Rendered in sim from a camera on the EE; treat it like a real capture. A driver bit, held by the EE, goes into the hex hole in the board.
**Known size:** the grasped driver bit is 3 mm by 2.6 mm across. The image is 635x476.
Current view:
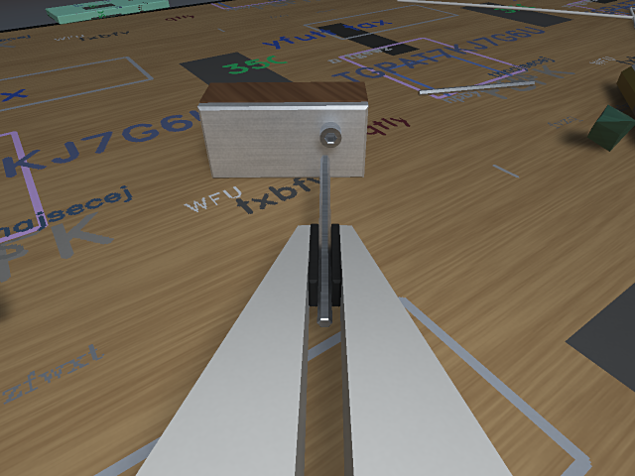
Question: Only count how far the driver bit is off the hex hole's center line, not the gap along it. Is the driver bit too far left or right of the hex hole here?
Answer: left

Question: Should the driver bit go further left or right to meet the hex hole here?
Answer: right

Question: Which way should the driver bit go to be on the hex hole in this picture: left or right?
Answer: right

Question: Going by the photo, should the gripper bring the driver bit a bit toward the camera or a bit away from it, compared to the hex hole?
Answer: A bit toward the camera, 0.8 mm.

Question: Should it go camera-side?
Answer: Yes.

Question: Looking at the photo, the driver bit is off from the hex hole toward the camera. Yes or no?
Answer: No
